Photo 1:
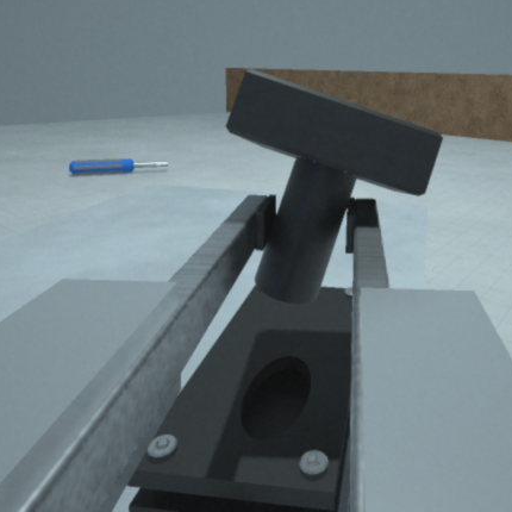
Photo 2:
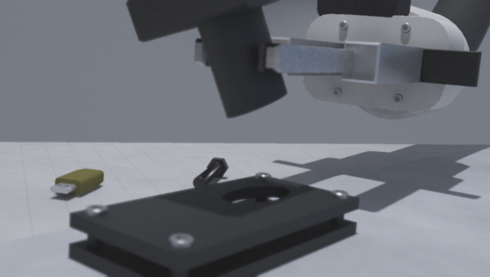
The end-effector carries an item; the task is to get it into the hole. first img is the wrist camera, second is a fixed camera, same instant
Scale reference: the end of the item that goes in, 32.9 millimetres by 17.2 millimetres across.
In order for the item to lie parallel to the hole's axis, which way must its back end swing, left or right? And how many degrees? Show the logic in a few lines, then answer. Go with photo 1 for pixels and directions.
Lower end at (287, 284)
30 mm back along its center line: (323, 176)
If it were straight, that would be at (287, 173)
The difference has a component of 37.0 px right
At about 3.84 px/mm, that's 37.0 / 3.84 = 9.6 mm
Its back end leans asin(9.6 / 30) = 19° that way, so its lower end points left
Answer: 19° left

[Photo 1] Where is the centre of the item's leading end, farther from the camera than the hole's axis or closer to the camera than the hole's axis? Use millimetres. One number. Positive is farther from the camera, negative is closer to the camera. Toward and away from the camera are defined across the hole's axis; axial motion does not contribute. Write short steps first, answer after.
Photo 1: lower end at (287, 284), hole at (277, 392)
Photo 2: lower end at (258, 104), hole at (257, 194)
Let g be the gap along the axis, d the offset away from photo 1's camera, and s the offset to the right in photo 1
s ≈ 2.5 mm
In photo 1 it looks 25.3 mm out along the axis: 0.79 g + 0.61 d - 0.01 s = 25.3
In photo 2 it looks 31.8 mm out along the axis: 0.97 g - 0.22 d + 0.09 s = 31.8
Solving: g = 32.4 mm, d = -0.5 mm
Answer: -0.5

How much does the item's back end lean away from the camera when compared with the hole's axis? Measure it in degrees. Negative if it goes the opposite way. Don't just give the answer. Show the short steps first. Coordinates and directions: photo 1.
If it were straight, the item would be seen about 64° from end-on
It's seen about 76° from end-on
Its back end leans 76 - 64 = 12° farther from the camera, so its lower end points closer to the camera
Answer: 12

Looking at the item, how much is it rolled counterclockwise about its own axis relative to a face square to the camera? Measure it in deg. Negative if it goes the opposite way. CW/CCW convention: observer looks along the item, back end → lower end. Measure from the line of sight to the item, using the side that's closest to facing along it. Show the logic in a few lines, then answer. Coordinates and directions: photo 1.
Across its lower end, its midline runs from (256, 274) to (317, 294)
Square to the camera, that would run from (256, 274) to (318, 294)
So it's rolled about 2° clockwise
Answer: -2

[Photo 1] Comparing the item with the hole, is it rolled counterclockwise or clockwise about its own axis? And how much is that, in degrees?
5° counterclockwise
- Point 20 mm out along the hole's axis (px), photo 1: (277, 326)
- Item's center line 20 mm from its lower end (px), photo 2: (241, 50)
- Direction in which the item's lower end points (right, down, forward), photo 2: [0.30, 0.94, 0.18]
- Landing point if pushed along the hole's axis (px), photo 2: (251, 192)
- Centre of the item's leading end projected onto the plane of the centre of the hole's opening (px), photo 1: (286, 393)
